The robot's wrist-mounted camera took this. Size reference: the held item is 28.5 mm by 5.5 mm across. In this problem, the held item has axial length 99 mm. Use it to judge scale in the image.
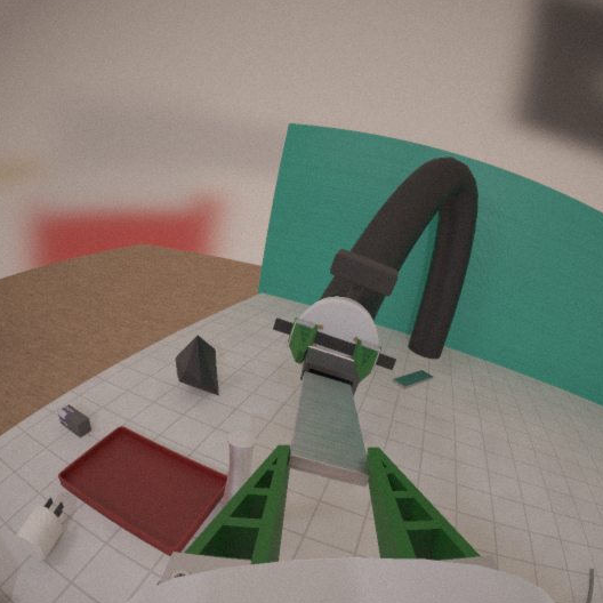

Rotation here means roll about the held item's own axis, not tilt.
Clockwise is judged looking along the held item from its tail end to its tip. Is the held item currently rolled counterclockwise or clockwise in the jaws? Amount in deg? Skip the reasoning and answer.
Clockwise, 15 deg
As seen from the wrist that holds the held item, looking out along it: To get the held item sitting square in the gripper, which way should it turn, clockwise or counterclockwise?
Counterclockwise
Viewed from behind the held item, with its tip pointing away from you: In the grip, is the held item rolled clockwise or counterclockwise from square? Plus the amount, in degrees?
Clockwise, 15 deg
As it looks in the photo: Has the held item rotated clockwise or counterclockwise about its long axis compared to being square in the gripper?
Clockwise
